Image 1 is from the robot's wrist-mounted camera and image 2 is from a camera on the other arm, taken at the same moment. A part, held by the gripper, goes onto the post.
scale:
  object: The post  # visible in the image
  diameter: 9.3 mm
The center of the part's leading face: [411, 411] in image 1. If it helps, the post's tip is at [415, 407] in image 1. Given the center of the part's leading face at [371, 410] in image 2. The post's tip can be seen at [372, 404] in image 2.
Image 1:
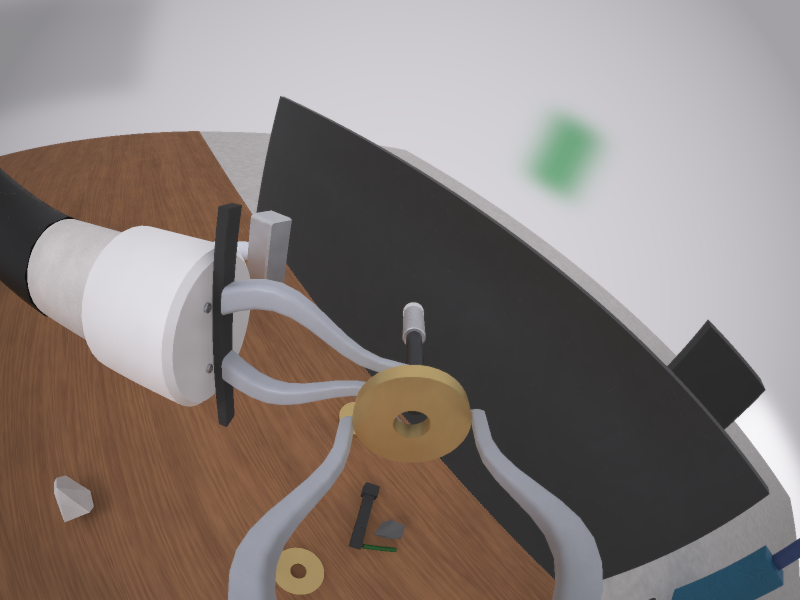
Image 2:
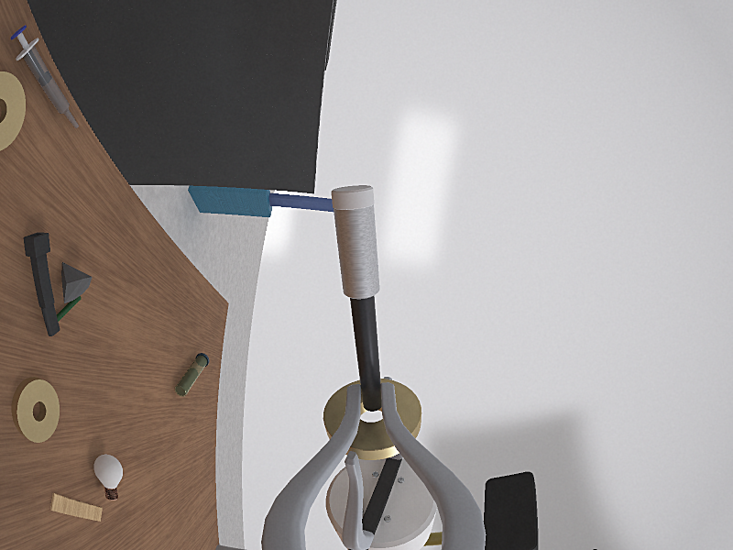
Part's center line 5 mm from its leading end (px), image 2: [372, 416]
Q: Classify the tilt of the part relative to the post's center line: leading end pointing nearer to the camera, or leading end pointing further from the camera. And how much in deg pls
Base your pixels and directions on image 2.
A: 0 degrees
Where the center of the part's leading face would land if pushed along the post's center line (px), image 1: [411, 407]
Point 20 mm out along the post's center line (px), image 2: [375, 428]
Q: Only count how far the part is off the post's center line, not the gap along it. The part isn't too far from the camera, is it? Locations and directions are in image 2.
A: No, it isn't.
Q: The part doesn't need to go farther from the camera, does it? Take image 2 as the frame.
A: Yes, it does.
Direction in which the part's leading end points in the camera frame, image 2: [-0.09, -0.91, -0.40]
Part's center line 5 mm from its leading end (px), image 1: [411, 419]
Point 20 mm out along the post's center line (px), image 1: [416, 440]
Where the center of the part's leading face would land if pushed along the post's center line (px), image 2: [371, 406]
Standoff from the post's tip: 3 mm
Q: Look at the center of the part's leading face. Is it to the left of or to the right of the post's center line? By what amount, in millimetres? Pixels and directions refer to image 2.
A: Left, 1 mm
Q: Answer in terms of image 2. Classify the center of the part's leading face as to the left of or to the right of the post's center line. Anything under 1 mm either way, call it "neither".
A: neither
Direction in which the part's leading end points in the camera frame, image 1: [0.03, -0.38, 0.92]
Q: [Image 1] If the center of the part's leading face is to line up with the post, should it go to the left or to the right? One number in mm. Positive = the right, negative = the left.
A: 2
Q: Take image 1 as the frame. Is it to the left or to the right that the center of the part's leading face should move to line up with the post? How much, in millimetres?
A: Right, 2 mm
